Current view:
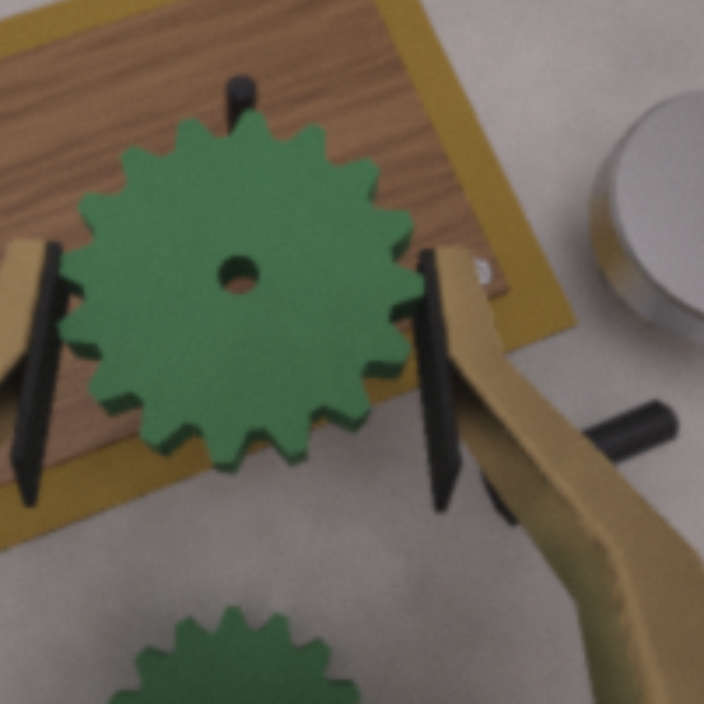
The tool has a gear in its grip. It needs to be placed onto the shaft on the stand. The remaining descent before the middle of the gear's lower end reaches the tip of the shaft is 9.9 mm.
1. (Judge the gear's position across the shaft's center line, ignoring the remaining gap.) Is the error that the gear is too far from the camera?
No
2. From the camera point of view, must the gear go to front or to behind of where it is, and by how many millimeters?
To behind, 37 mm
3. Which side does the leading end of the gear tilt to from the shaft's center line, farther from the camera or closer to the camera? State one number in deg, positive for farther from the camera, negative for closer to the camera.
-4
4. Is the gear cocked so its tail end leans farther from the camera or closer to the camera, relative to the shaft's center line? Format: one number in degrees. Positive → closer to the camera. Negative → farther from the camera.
-4
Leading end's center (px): (242,296)
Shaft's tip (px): (240,86)
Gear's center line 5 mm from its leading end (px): (240,285)
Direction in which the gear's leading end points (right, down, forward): [0.03, 0.39, 0.92]
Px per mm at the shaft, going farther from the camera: 5.7
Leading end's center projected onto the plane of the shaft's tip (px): (243,313)
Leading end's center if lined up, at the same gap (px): (240,58)
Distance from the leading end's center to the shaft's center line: 37 mm
